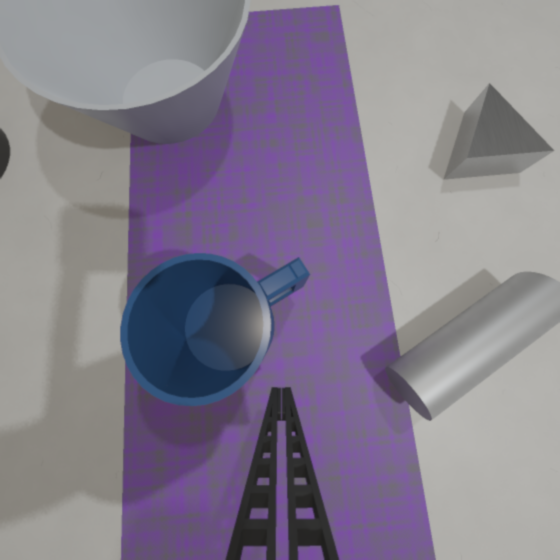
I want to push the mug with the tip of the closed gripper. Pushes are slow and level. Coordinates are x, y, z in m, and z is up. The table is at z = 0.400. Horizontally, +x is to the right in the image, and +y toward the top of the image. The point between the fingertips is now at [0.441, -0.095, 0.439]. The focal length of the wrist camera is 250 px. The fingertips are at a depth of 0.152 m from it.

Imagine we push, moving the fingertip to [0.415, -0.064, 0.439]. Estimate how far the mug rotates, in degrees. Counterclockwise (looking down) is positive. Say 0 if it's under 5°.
0

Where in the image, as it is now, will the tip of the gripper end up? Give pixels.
[239, 337]

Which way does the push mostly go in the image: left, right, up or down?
up

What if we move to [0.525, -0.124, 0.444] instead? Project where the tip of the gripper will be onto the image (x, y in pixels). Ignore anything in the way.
[429, 447]

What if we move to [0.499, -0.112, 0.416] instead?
[366, 409]

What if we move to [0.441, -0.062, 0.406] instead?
[281, 333]
